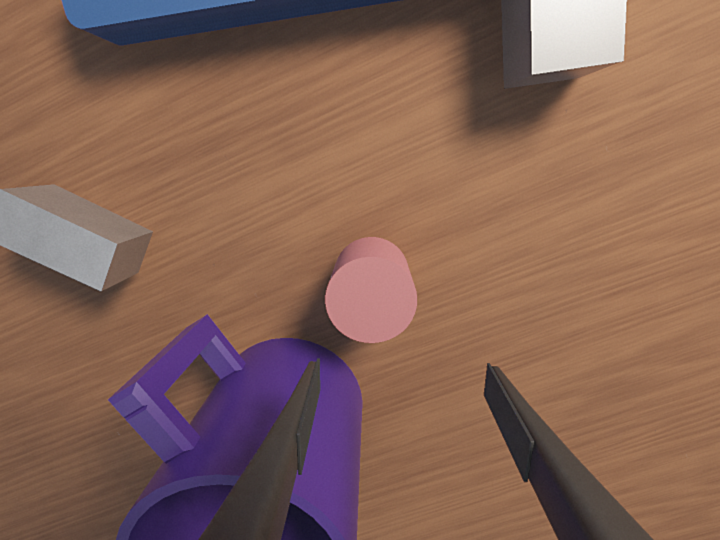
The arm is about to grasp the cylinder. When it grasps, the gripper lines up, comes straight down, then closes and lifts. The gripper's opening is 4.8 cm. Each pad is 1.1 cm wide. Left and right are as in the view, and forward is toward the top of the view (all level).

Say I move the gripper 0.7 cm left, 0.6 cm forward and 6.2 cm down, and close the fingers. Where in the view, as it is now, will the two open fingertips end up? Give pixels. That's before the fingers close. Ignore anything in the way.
[322, 287] and [431, 289]

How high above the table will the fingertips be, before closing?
1.4 cm

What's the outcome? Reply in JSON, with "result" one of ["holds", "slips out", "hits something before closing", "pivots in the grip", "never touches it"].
{"result": "holds"}

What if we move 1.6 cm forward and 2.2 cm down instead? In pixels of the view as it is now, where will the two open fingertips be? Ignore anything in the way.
[327, 298] and [470, 301]

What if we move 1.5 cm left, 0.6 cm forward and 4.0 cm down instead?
[295, 305] and [419, 308]

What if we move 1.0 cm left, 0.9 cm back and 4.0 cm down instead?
[308, 339] and [429, 343]

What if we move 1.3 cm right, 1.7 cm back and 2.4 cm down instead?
[366, 381] and [500, 384]
